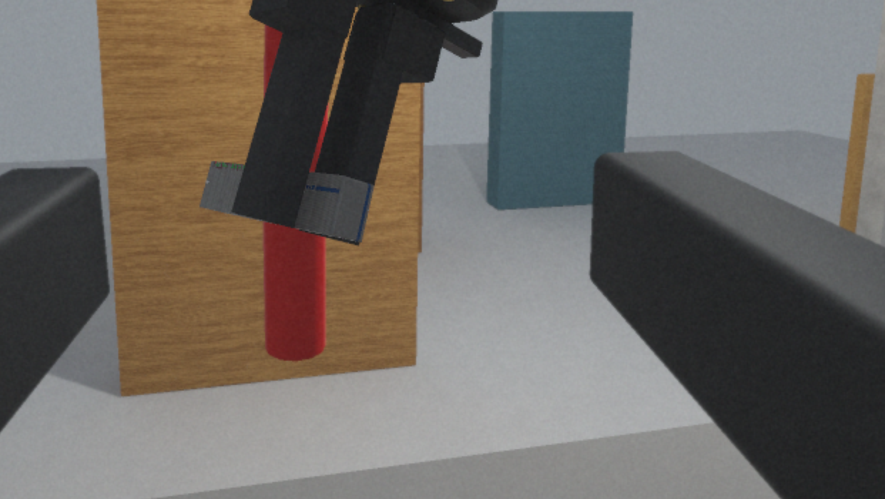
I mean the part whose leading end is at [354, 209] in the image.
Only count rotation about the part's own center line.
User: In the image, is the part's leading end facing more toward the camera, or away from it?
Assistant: toward
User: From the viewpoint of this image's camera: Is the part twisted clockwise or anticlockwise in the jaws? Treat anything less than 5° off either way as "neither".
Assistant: neither
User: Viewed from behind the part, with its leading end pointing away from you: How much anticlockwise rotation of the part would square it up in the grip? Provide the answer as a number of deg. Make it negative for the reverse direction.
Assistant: 1
